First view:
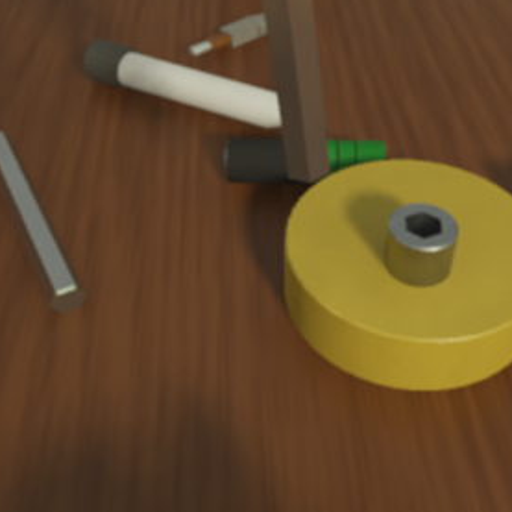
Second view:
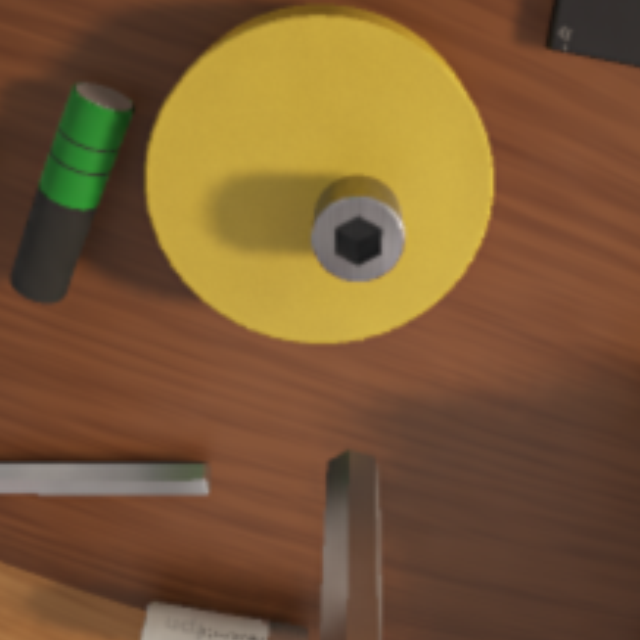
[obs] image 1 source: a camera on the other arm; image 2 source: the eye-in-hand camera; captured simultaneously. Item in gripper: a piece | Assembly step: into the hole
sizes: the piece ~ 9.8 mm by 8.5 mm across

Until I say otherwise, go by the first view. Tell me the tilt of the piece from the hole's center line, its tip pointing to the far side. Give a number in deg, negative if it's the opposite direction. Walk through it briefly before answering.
If it were straight, the piece would be seen about 53° from end-on
It's seen about 50° from end-on
Its back end leans 53 - 50 = 3° to the near side, so its tip points to the far side
Answer: 3
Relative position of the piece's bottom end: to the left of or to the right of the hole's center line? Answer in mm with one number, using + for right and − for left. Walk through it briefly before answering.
Tip at (308, 169), hole at (423, 224)
Gap along the axis ≈ 26.5 mm
Pushed straight in, it lands at (305, 261)
Its miss has a component of 113.4 px left
Scale that way ≈ 4.22 px/mm
Offset = 113.4 / 4.22 = 26.9 mm
Answer: -26.9
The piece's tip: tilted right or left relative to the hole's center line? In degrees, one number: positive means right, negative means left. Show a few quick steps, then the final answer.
Tip at (308, 169)
30 mm back along its center line: (292, 44)
If it were straight, that would be at (312, 39)
The difference has a component of 18.6 px left
At about 5.47 px/mm, that's 18.6 / 5.47 = 3.4 mm
Its back end leans asin(3.4 / 30) = 7° that way, so its tip points right
Answer: 7
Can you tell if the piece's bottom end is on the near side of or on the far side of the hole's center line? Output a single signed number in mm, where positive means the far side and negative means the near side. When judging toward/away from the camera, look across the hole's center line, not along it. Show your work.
The first view: tip at (308, 169), hole at (423, 224)
The second view: tip at (353, 466), hole at (358, 241)
Let g be the gap along the axis, d the offset away from the first view's camera, and s the offset to the right in the first view
s ≈ -26.9 mm
In the first view it looks 7.5 mm out along the axis: 0.76 g + 0.65 d + 0.06 s = 7.5
In the second view it looks 39.7 mm out along the axis: 0.39 g - 0.53 d - 0.75 s = 39.7
Solving: g = 26.7 mm, d = -17.2 mm
Answer: -17.2
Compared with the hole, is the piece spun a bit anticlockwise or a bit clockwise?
anticlockwise
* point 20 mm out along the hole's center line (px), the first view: (433, 159)
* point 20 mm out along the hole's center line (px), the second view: (359, 289)
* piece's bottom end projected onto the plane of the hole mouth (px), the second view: (352, 384)
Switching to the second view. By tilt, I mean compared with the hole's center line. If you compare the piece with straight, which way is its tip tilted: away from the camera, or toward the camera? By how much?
Toward the camera, 8 degrees
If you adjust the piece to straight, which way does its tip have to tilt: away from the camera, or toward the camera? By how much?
Away from the camera, 8 degrees
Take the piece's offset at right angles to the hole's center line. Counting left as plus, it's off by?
1.4 mm
